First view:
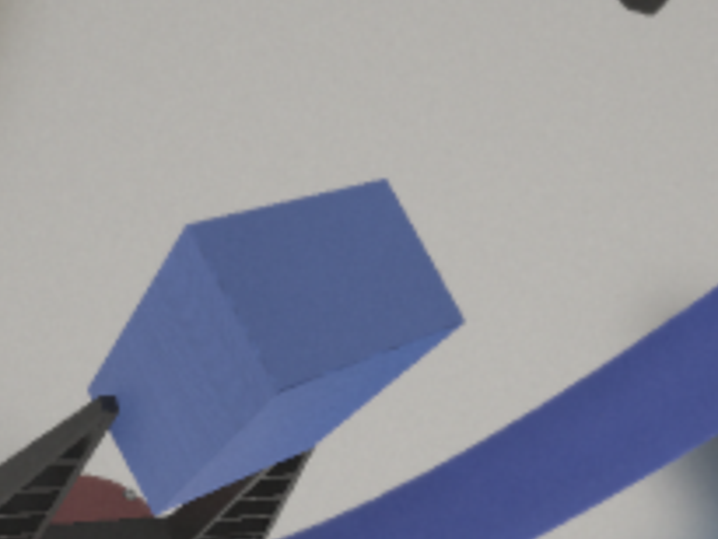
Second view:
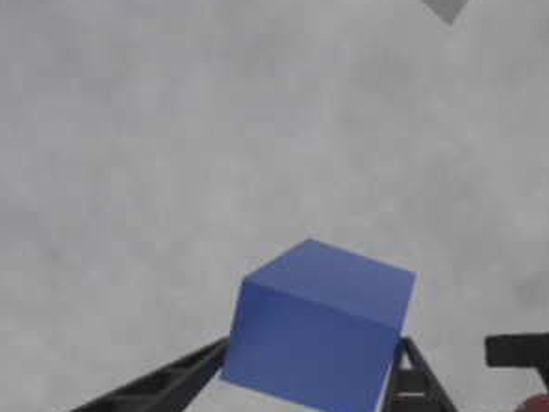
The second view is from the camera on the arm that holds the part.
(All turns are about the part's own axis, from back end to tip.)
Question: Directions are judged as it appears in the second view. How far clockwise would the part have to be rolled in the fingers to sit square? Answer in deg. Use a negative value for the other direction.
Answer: -19

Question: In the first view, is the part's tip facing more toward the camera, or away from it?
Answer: toward
